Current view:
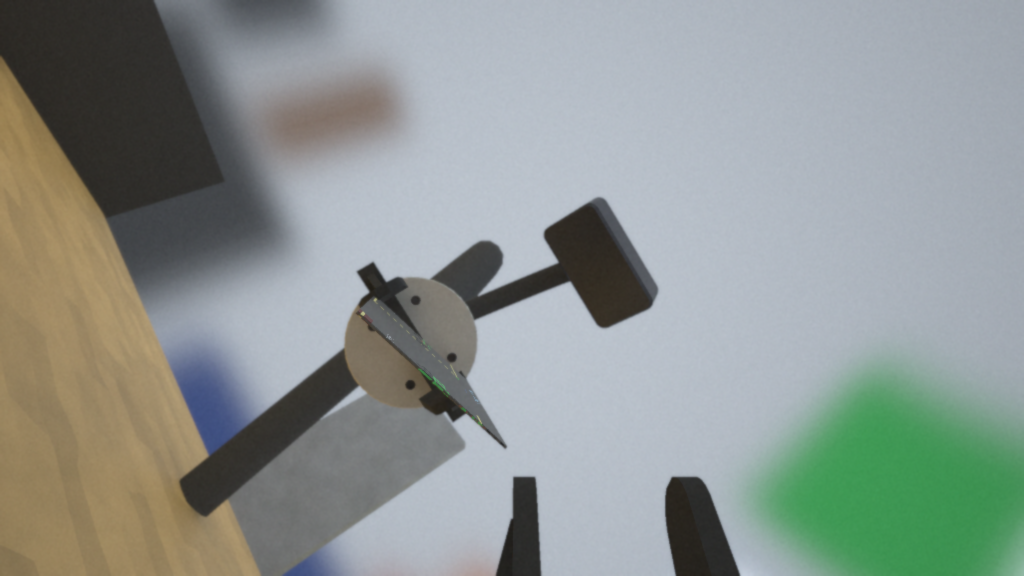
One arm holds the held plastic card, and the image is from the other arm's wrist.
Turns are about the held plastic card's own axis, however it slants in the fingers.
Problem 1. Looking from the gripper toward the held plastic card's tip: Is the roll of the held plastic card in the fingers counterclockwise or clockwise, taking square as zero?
Clockwise
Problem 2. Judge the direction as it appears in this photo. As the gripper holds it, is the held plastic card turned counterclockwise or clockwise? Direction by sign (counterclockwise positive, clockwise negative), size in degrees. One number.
14
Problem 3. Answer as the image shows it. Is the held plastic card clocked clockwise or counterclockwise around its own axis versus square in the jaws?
Counterclockwise
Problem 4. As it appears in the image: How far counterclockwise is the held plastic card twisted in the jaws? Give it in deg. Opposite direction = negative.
14
